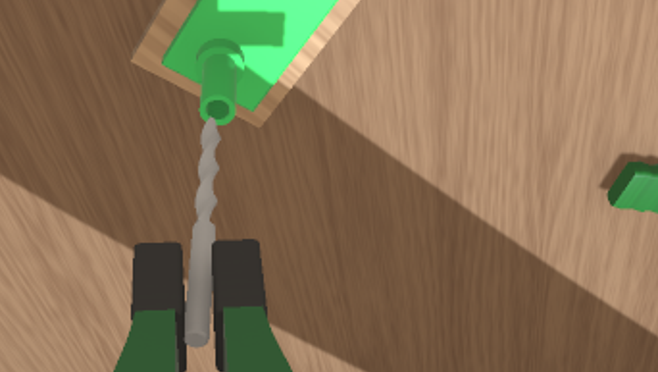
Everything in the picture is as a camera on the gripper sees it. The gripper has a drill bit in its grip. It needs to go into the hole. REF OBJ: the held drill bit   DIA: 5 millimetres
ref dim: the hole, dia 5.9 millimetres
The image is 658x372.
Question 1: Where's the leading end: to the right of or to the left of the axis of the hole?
Left

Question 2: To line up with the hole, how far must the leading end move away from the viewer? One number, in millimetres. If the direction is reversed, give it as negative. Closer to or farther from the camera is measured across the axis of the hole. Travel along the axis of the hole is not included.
-1.5

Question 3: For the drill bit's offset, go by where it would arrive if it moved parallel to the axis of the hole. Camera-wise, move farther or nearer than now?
Nearer

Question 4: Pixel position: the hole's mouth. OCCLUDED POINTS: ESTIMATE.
[217, 110]

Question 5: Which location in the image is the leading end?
[212, 125]

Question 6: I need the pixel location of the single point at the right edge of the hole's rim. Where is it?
[229, 111]

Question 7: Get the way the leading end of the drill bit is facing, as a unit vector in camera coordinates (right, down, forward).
[0.04, -0.70, 0.71]

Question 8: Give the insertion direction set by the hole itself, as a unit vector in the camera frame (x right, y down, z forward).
[0.03, -0.74, 0.67]

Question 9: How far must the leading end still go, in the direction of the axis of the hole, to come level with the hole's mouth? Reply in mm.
4.2 mm

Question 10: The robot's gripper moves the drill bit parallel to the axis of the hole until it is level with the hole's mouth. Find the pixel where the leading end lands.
[212, 115]
